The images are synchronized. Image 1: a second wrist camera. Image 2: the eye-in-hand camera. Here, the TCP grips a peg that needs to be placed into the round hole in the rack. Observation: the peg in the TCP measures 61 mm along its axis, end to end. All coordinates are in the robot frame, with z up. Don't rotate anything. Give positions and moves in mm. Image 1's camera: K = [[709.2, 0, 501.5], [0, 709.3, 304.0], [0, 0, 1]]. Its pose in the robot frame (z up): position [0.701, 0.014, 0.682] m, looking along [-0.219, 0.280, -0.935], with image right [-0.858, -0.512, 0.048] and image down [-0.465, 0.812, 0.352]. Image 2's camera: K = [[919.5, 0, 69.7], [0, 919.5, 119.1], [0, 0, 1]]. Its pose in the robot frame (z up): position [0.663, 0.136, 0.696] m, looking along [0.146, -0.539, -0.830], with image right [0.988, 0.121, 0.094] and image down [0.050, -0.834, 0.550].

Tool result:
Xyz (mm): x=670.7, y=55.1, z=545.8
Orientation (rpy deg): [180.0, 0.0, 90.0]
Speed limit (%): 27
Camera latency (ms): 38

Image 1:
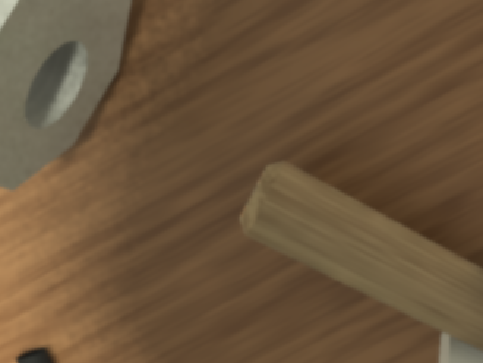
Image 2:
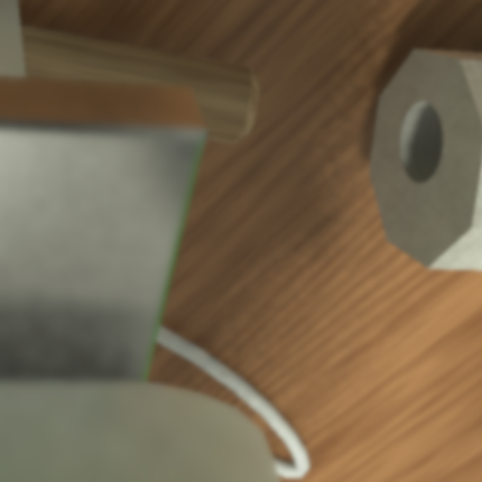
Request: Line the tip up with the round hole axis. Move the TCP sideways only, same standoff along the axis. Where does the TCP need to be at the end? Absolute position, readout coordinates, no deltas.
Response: x=670.7, y=53.0, z=551.5
